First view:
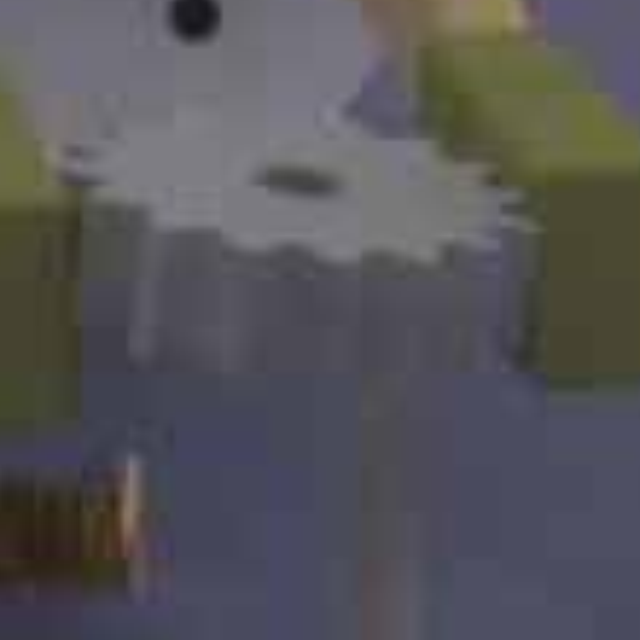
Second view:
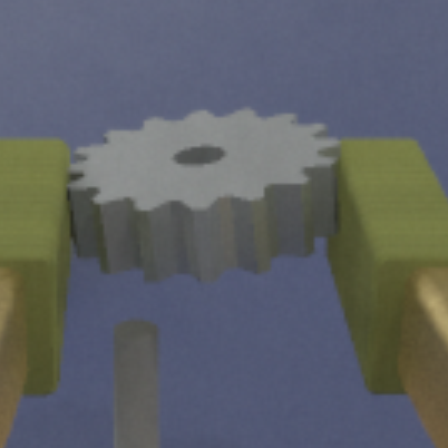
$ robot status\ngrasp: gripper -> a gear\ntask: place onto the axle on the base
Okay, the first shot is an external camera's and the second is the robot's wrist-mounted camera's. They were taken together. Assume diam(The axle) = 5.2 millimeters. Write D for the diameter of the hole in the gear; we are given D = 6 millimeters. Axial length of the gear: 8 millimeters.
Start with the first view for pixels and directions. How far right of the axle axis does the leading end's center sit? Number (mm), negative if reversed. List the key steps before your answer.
Leading end at (284, 304), axle at (383, 417)
Gap along the axis ≈ 10.5 mm
Pushed straight on, it lands at (283, 459)
Its miss has a component of 99.5 px left
Scale that way ≈ 15.27 px/mm
Offset = 99.5 / 15.27 = 6.5 mm
So: -6.5

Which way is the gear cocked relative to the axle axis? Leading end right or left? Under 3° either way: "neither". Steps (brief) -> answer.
Leading end at (284, 304)
10 mm back along its center line: (303, 155)
If it were straight, that would be at (284, 154)
The difference has a component of 18.3 px right
At about 15.64 px/mm, that's 18.3 / 15.64 = 1.2 mm
Its back end leans asin(1.2 / 10) = 7° that way, so its leading end points left
So: Left

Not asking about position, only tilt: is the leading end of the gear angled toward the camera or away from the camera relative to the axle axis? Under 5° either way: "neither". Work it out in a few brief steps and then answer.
Leading end at (284, 304)
10 mm back along its center line: (303, 155)
If it were straight, that would be at (284, 154)
The difference has a component of 0.8 px away from the camera
At about 4.83 px/mm, that's 0.8 / 4.83 = 0.2 mm
Its back end leans asin(0.2 / 10) = 1° that way, so its leading end points toward the camera
So: neither

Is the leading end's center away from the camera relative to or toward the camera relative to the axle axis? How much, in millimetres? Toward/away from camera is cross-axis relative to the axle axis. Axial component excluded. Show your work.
The first view: leading end at (284, 304), axle at (383, 417)
The second view: leading end at (206, 223), axle at (136, 330)
Let g be the gap along the axis, d the offset away from the first view's camera, and s the offset to the right in the first view
s ≈ -6.5 mm
In the first view it looks 7.1 mm out along the axis: 0.93 g + 0.36 d = 7.1
In the second view it looks 12.0 mm out along the axis: 0.89 g - 0.45 d + 0.1 s = 12.0
Solving: g = 10.5 mm, d = -7.4 mm
So: Toward, 7.4 mm
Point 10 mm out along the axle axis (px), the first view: (384, 273)
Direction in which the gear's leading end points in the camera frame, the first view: [-0.12, 0.98, 0.16]
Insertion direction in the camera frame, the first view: [-0.01, 0.99, 0.17]
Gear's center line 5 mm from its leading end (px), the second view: (202, 182)
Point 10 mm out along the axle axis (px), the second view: (136, 249)
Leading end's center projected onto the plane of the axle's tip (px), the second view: (204, 306)

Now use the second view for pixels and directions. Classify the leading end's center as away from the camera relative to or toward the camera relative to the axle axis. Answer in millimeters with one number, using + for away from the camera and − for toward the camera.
6.0
